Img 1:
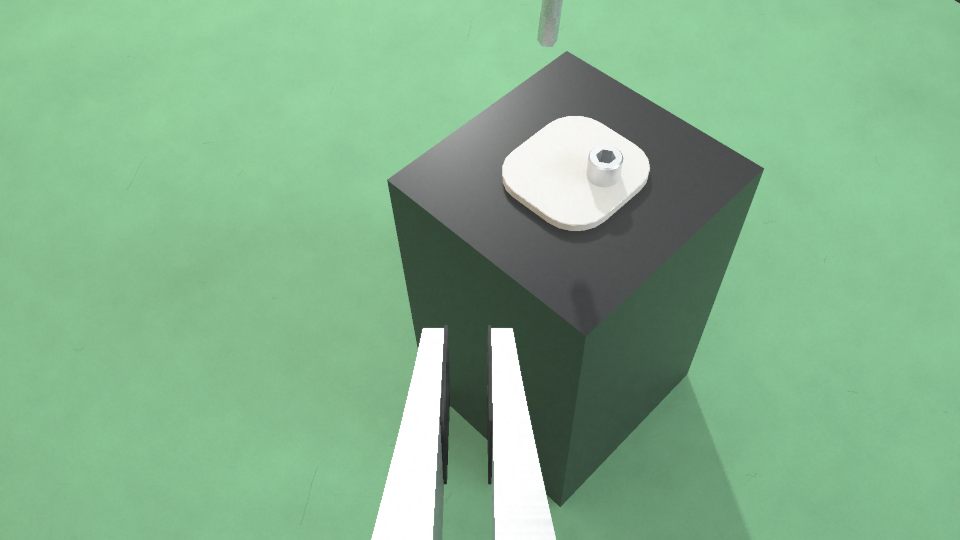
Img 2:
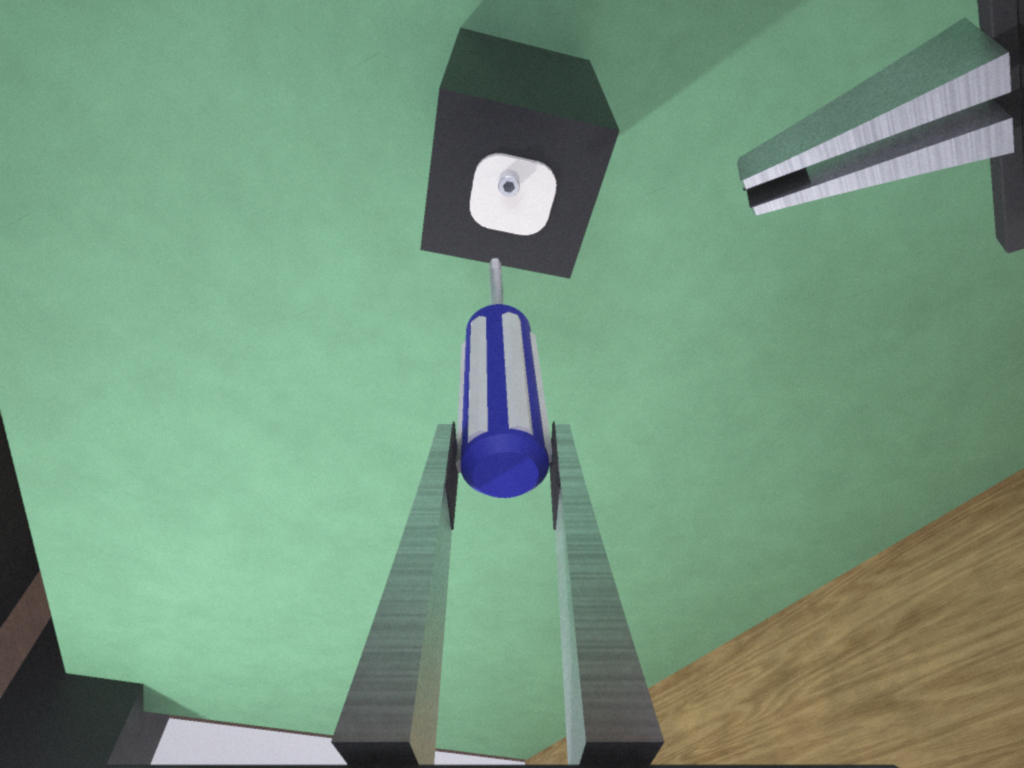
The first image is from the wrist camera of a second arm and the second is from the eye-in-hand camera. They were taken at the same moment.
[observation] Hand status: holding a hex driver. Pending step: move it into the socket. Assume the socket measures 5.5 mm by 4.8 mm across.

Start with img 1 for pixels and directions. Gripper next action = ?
Swing the hex driver's rear end 4 degrees left and 5 degrees away from the camera, pivoting on its tip. Twist it 12 degrees clockwise, as seen from its rear end. Shift the hex driver 18 mm right and 15 mm towards the camera. Then push it straight in.
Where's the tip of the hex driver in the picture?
(546,41)
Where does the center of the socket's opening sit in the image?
(605,156)
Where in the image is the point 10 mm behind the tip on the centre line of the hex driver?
(551,10)
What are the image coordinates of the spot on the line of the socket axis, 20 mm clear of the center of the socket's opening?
(613,100)
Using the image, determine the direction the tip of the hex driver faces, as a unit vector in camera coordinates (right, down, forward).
[-0.03, 0.51, 0.86]
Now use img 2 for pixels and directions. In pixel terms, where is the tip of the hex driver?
(495,263)
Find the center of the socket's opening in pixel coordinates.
(508,187)
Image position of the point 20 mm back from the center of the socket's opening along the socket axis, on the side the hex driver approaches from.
(508,207)
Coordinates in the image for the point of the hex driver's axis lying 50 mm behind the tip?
(497,323)
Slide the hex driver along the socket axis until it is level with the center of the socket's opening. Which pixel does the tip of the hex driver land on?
(496,235)
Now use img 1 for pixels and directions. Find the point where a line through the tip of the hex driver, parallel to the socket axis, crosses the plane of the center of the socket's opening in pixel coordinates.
(543,112)
